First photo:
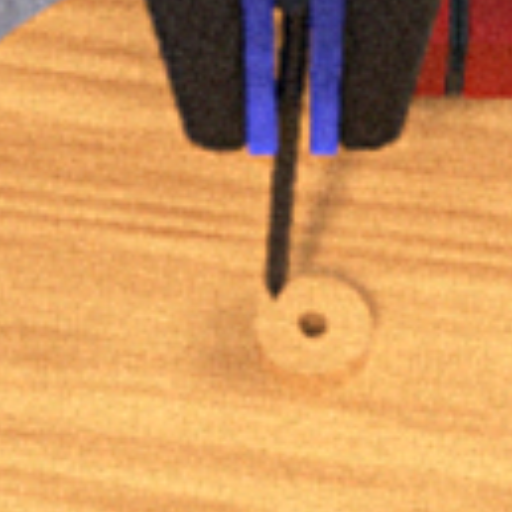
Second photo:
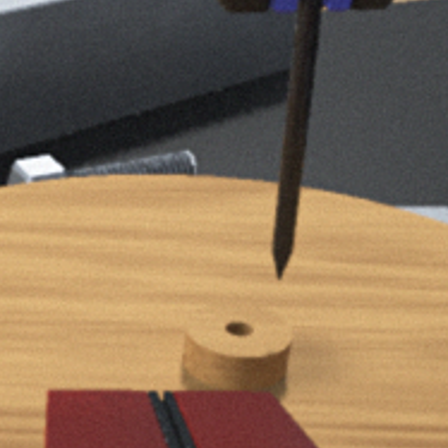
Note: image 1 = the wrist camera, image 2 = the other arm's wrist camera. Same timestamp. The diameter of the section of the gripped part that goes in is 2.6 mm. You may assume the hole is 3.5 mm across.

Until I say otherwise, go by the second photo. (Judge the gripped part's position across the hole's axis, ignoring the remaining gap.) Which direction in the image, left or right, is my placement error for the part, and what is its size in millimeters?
Right, 4 mm

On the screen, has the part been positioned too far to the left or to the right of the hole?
It has been positioned too far to the right.

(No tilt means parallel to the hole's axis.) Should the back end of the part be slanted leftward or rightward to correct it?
It should be slanted rightward.

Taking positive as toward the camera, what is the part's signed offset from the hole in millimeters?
-2 mm
